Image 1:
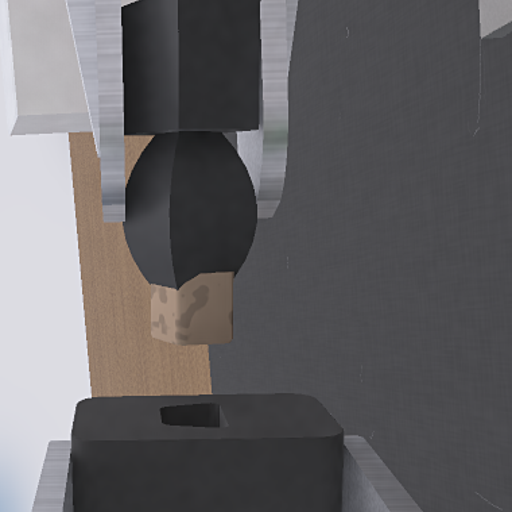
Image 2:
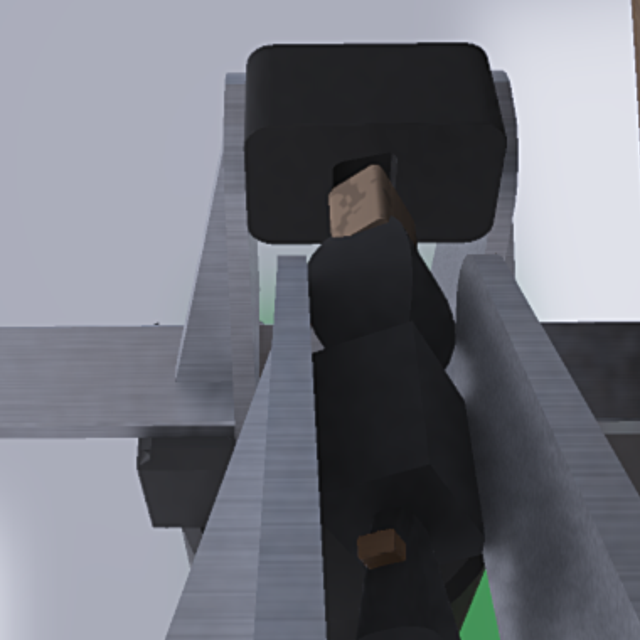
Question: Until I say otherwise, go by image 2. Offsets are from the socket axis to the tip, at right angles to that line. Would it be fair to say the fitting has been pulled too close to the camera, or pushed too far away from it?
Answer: pulled
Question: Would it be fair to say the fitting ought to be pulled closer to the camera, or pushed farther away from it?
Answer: pushed
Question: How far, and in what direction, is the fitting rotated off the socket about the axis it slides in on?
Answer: 26 degrees counterclockwise
